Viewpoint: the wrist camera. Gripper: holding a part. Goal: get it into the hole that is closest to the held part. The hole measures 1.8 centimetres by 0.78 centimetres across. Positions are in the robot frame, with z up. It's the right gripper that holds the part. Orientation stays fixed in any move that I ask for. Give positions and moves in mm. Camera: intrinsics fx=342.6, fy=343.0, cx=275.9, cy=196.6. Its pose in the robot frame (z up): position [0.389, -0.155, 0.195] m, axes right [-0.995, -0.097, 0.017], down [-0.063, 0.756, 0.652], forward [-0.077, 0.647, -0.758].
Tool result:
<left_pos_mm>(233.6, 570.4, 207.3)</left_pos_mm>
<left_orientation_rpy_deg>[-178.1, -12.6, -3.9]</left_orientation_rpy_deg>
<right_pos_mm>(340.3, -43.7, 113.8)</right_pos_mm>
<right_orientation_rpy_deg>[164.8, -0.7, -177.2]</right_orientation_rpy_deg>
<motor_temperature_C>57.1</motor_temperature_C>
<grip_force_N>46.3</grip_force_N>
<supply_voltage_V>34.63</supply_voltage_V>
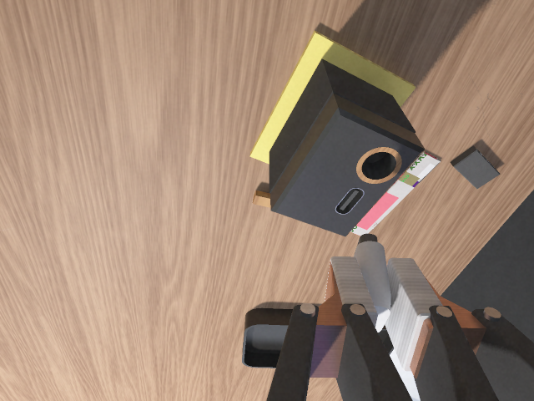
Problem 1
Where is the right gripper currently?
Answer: (340.3, -43.7, 113.8)
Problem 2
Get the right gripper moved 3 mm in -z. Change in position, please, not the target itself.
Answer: (0.0, 0.0, -3.0)
